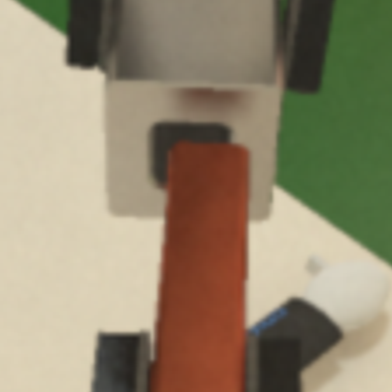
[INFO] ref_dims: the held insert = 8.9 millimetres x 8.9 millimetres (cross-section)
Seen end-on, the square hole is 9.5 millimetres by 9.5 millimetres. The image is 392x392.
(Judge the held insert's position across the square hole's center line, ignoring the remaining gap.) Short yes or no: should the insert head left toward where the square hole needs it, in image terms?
Yes
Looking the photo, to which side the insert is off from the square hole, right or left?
Right
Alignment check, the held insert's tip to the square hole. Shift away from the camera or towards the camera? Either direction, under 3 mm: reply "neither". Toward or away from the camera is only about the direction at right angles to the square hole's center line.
Away
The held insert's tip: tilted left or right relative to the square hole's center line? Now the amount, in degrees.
Right, 1°
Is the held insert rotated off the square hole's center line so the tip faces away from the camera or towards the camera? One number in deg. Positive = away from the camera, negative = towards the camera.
4
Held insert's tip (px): x=209, y=175
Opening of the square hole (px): x=190, y=157
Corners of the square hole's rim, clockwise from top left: x=151, y=123, x=232, y=126, x=227, y=189, x=150, y=186
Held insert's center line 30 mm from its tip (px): x=198, y=365
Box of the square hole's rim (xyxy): [150, 123, 232, 189]
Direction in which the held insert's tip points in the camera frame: [0.07, -0.77, 0.63]
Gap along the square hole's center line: 8.1 mm
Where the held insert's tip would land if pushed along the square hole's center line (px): x=210, y=128
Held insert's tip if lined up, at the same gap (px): x=188, y=203
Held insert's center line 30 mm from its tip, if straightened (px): x=203, y=379
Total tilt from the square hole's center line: 4°
